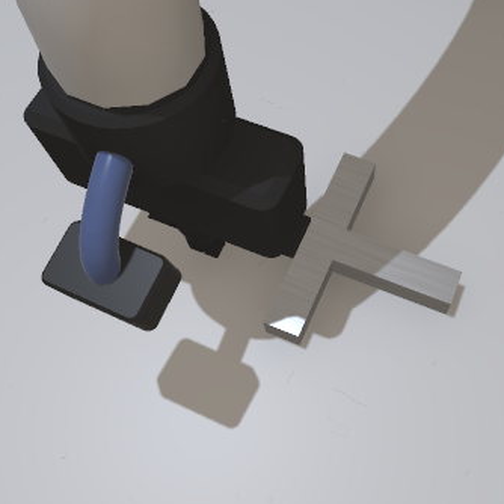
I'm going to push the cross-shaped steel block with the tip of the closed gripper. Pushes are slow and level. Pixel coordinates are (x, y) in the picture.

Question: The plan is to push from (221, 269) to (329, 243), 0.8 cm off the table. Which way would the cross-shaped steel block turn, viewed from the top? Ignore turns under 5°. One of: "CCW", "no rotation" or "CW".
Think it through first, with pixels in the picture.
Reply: In the picture, it goes mostly right.
The center of mass is at (322, 244).
The push's line passes through the center of mass.
Pushing right, through the center of mass, slides it with almost no turn.
Answer: no rotation
